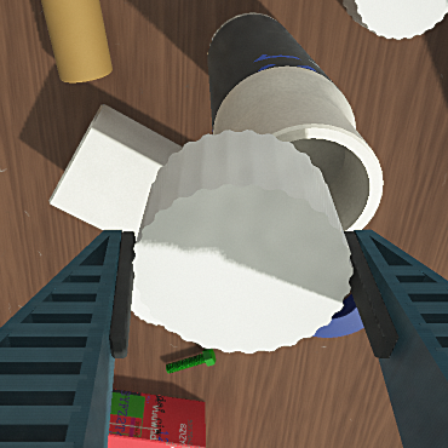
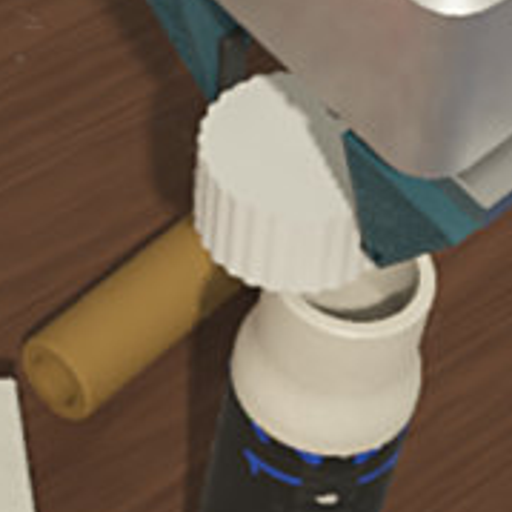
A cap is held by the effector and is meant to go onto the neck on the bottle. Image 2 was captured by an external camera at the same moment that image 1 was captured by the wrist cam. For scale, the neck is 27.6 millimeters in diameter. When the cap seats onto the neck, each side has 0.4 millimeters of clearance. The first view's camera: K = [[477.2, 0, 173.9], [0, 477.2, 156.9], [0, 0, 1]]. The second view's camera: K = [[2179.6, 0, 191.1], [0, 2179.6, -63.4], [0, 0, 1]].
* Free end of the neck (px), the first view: (306, 194)
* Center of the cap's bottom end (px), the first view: (237, 211)
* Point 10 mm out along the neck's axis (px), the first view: (318, 225)
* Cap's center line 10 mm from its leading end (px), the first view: (238, 246)
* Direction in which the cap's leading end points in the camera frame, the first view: [0.10, -0.47, 0.88]
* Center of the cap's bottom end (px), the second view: (292, 216)
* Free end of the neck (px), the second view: (352, 267)
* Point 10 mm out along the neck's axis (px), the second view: (363, 228)
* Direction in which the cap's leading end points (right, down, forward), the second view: [-0.05, 0.75, 0.66]
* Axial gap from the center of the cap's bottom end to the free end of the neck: 2 mm
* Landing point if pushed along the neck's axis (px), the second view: (290, 225)
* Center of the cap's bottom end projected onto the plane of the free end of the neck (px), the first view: (236, 204)
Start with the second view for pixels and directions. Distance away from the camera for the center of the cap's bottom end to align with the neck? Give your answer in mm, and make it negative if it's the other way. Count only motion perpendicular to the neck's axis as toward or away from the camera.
-6
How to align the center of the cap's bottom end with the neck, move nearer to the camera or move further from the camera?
Nearer
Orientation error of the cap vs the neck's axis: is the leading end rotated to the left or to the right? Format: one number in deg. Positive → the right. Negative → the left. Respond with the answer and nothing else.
4
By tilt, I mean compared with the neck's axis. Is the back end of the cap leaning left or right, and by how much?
Left, 4°
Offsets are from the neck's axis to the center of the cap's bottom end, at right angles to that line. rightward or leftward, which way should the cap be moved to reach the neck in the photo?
rightward
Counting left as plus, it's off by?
12 mm
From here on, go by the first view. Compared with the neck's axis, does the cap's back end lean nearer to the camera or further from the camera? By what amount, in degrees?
1° further
